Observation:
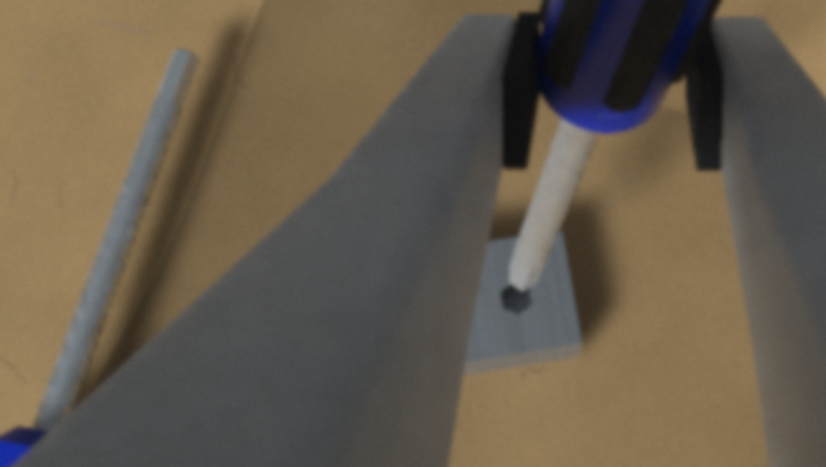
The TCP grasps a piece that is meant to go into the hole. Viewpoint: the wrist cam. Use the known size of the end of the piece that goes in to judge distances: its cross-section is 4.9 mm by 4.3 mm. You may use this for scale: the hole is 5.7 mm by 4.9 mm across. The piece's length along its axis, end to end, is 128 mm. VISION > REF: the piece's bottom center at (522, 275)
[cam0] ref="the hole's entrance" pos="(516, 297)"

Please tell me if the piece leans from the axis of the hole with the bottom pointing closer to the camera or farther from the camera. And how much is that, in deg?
2° closer

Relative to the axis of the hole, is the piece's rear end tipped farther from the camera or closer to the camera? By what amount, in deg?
2° farther

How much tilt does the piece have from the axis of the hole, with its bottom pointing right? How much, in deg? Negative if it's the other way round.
-6

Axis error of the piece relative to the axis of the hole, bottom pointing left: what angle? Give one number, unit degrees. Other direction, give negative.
6

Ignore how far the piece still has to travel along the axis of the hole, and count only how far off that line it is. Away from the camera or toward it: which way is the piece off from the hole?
toward

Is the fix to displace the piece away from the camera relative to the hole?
Yes

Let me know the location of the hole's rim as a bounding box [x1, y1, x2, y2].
[500, 281, 532, 314]

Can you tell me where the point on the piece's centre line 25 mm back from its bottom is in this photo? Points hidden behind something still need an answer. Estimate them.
(545, 215)

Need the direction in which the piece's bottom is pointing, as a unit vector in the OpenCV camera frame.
[-0.18, 0.47, 0.87]

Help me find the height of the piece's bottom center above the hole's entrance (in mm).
13.6

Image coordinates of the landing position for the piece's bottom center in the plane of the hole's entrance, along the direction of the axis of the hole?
(520, 302)

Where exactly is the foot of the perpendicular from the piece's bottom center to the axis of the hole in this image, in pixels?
(518, 271)
